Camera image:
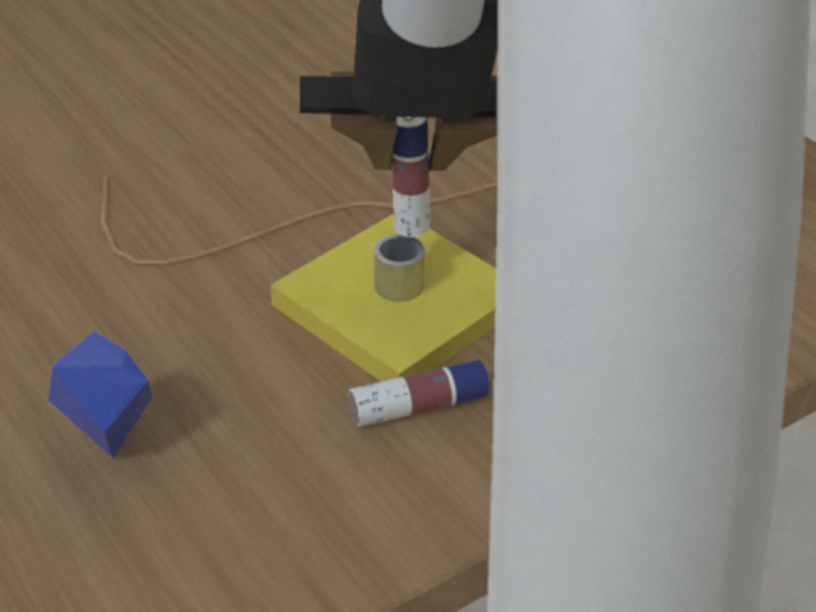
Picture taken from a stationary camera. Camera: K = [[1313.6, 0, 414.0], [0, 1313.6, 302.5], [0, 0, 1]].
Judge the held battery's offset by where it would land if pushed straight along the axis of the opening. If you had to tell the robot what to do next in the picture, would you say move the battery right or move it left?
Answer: I'd say move it left.
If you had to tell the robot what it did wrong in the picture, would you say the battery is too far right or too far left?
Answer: I'd say it's too far right.
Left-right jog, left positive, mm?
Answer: 6.3 mm
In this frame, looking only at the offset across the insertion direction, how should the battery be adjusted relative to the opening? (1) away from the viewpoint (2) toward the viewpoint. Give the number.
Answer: 2
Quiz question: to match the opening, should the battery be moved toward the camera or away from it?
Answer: Toward it
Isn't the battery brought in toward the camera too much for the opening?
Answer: No
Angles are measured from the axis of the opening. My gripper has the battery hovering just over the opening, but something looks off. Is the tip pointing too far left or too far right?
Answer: Too far right.
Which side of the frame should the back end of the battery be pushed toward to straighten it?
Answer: Right
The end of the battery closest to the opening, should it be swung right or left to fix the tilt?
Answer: It should be swung left.
